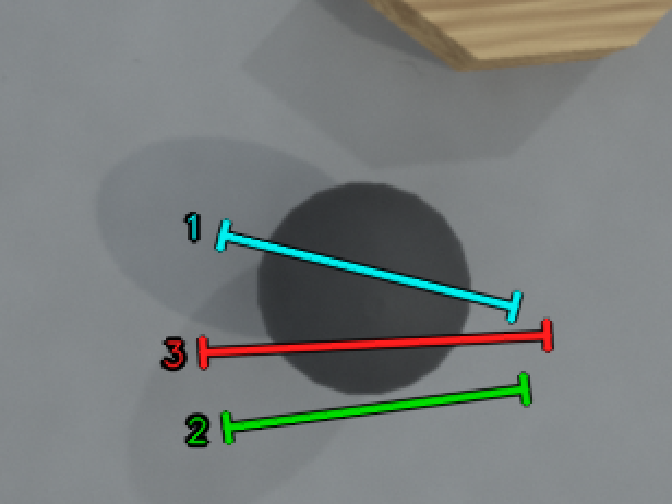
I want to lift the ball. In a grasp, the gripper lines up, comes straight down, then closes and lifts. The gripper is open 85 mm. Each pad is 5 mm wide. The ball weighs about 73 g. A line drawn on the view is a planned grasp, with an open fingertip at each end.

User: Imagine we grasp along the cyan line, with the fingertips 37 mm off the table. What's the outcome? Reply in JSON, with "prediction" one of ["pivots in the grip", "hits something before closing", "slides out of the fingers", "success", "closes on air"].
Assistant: {"prediction": "success"}
